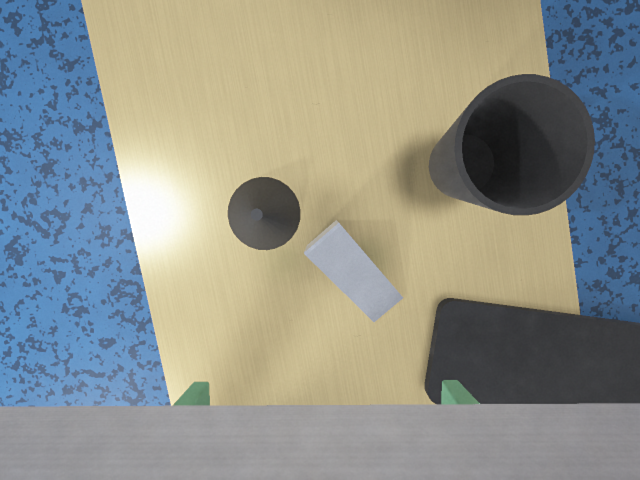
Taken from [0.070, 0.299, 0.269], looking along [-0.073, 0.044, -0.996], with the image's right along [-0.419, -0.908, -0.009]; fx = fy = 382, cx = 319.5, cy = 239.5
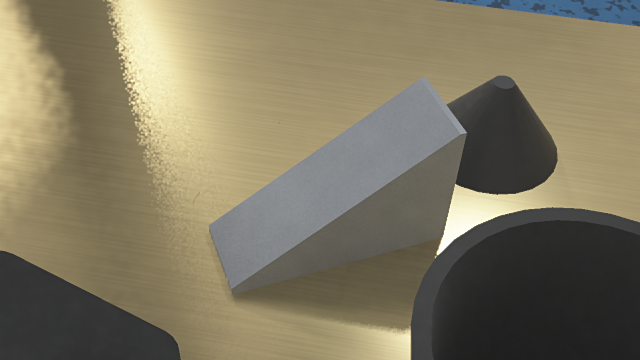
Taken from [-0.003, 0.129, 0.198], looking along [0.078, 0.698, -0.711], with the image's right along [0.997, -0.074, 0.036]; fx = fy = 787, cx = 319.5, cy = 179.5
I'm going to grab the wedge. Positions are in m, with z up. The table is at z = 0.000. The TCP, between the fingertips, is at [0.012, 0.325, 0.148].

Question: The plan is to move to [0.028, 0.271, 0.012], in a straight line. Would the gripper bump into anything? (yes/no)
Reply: yes
